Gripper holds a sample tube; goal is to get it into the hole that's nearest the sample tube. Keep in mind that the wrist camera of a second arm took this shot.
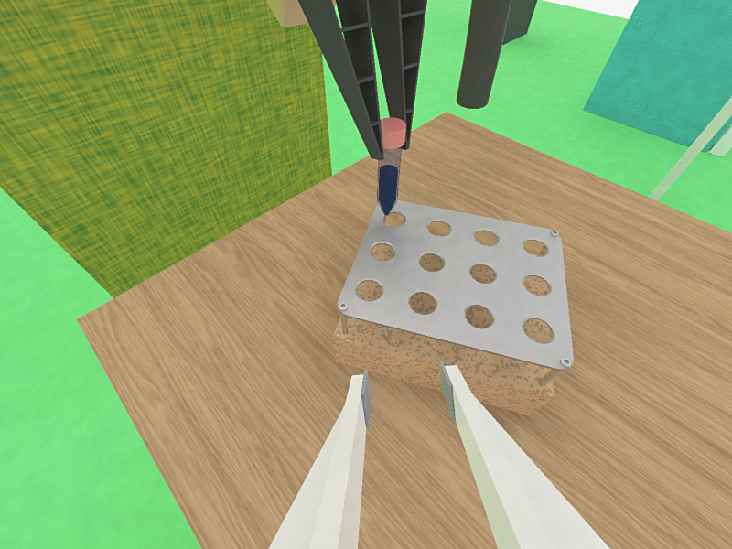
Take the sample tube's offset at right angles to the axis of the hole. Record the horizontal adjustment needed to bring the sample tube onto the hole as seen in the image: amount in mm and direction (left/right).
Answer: 6.7 mm right
